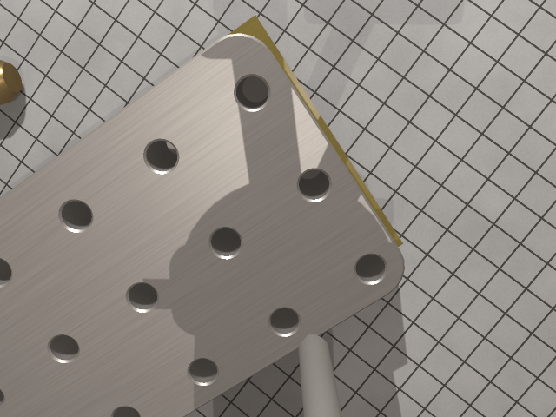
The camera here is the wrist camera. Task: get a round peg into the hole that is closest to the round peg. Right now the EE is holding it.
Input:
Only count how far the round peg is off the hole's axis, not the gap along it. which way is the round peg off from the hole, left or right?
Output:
right
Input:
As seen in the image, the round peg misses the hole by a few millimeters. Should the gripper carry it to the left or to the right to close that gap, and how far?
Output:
To the left, 8.4 mm
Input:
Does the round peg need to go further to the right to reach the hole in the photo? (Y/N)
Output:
N
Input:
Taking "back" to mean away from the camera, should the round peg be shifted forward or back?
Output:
back
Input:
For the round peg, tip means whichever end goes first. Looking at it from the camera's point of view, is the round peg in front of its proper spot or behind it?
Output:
front
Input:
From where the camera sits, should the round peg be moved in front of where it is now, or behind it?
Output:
behind
